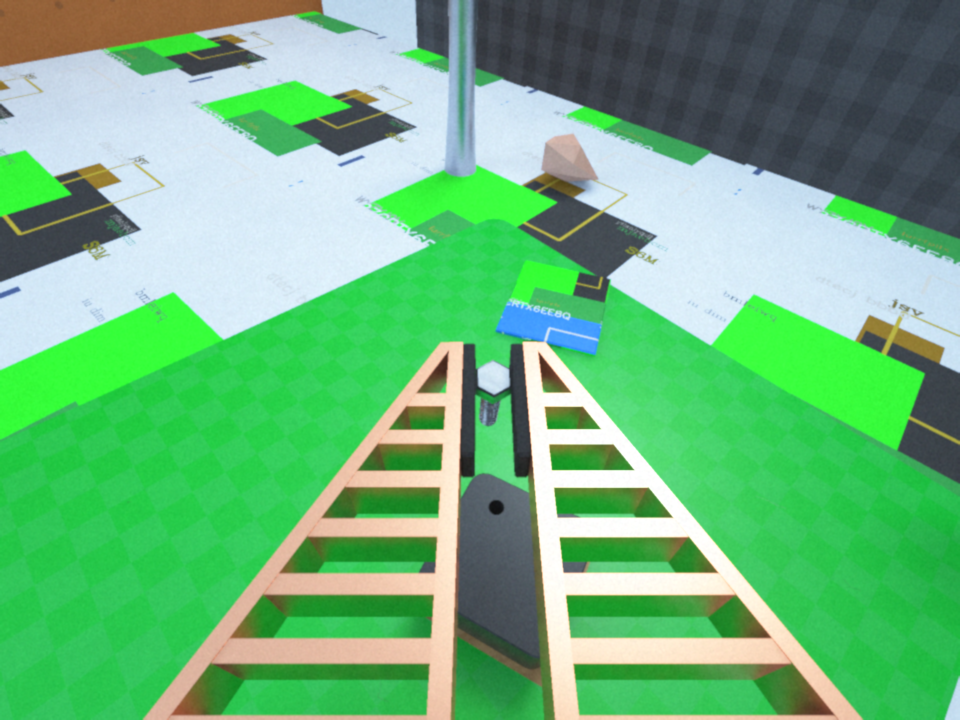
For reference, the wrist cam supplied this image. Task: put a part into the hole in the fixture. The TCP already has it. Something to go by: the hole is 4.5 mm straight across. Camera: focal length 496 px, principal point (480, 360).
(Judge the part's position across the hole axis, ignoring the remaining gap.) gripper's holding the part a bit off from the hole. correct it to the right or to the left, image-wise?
to the right

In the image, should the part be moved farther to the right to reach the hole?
Yes

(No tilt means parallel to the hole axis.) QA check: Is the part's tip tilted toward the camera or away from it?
The tip is tilted 14° away from the camera.

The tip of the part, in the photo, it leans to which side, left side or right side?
left

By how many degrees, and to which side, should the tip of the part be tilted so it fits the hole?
2° to the right

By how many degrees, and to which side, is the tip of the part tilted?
2° to the left

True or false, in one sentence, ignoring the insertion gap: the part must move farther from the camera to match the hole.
False, it must not move farther from the camera.

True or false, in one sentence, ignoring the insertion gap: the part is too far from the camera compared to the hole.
True, it is too far from the camera.
